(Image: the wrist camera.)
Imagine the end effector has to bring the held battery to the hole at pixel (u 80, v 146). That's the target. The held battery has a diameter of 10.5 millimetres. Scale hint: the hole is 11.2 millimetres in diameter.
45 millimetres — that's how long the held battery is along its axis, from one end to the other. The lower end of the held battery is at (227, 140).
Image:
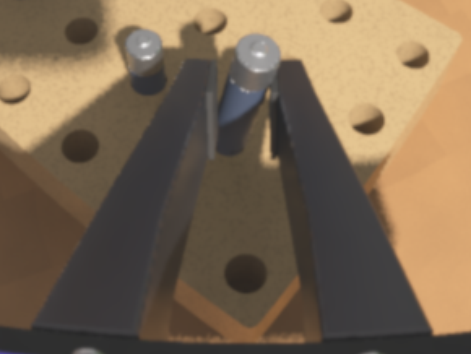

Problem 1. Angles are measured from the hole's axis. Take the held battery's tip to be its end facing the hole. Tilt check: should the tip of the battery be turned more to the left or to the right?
right

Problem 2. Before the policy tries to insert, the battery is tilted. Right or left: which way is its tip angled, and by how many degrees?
Left, 8 degrees

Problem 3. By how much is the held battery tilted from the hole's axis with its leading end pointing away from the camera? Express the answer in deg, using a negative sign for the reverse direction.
+3

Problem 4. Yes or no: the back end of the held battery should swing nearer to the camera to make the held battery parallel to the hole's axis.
No
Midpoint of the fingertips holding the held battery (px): (243, 91)
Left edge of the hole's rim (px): (61, 148)
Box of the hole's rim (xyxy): [61, 129, 99, 163]
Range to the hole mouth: 19.8 cm
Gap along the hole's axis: 5.8 mm
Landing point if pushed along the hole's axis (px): (227, 149)
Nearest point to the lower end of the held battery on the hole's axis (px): (76, 136)
